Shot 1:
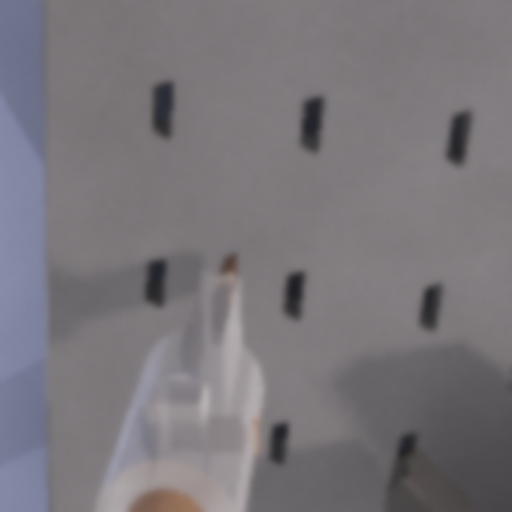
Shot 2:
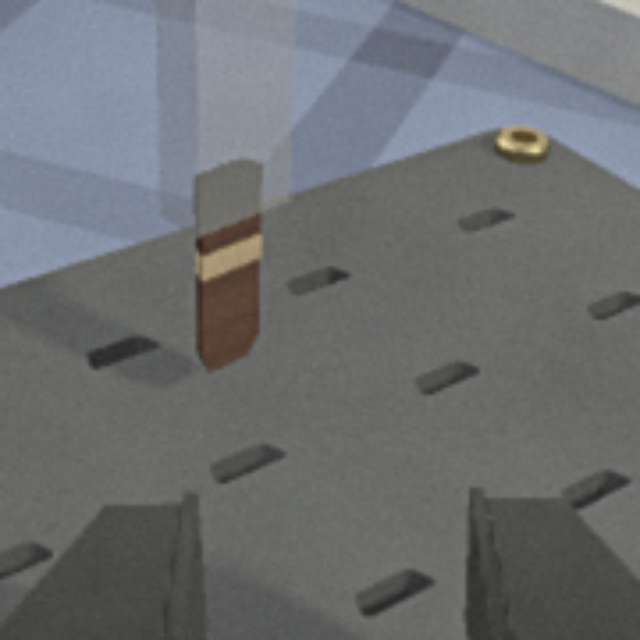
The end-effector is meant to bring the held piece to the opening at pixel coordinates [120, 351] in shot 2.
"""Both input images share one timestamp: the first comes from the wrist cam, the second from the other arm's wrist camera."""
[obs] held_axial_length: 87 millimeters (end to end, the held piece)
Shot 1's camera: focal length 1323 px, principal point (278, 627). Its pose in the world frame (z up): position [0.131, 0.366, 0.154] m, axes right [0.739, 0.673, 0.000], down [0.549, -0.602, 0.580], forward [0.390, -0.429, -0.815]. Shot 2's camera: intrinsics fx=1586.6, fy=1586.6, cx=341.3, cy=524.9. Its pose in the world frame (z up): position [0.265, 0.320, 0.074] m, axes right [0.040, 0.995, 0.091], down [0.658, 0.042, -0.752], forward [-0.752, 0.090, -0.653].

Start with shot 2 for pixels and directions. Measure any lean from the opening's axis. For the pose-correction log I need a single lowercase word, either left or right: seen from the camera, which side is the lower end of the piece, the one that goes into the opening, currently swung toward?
right

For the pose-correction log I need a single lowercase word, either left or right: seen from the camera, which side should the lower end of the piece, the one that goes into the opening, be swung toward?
left

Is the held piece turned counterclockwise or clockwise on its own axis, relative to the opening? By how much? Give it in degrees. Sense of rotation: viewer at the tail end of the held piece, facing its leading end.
Counterclockwise, 5 deg

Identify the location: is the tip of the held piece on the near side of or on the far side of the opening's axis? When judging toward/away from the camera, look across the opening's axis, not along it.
Near side

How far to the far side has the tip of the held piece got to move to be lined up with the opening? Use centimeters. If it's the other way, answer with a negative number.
0.5

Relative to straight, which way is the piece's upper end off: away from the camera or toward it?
Its upper end is off away from the camera.

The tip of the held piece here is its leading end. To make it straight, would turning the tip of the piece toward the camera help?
No
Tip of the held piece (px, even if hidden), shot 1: (232, 271)
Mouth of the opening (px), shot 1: (155, 283)
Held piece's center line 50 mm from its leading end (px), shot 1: (180, 474)
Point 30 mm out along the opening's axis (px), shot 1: (133, 390)
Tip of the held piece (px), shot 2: (224, 361)
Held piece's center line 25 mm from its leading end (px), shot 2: (226, 45)
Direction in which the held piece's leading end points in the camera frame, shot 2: [-0.05, 0.78, 0.62]
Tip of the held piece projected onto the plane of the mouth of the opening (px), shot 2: (222, 394)
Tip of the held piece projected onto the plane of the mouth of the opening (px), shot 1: (232, 261)

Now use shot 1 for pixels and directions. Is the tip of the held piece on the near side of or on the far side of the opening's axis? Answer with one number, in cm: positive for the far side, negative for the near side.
-0.4

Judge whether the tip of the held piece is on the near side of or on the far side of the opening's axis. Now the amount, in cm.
Near side, 0.4 cm

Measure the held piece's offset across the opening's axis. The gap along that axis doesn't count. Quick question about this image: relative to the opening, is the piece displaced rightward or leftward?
It's displaced rightward.

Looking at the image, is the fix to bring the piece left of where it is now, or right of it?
The fix is to bring it left.
